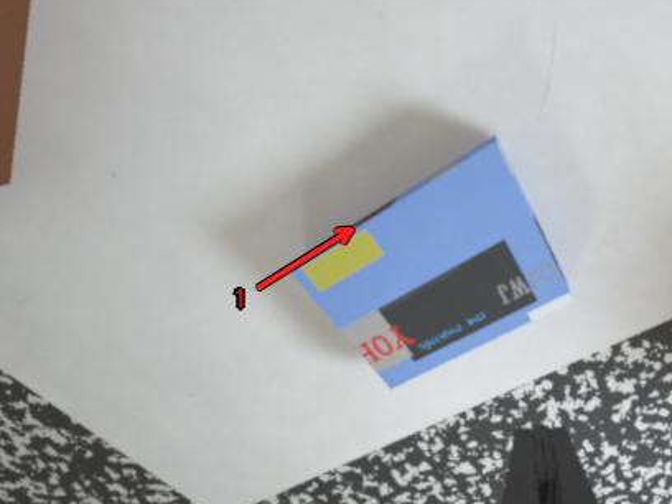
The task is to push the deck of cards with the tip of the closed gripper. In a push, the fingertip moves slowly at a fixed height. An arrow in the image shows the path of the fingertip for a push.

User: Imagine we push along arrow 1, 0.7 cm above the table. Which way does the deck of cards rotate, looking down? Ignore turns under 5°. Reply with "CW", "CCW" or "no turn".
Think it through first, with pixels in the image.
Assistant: The push goes from (258, 287) to (351, 229).
In the image, it goes mostly right.
The center of mass is at (437, 277).
The push's line passes above the center of mass.
Pushing right, above the center of mass, turns it clockwise.
Answer: CW
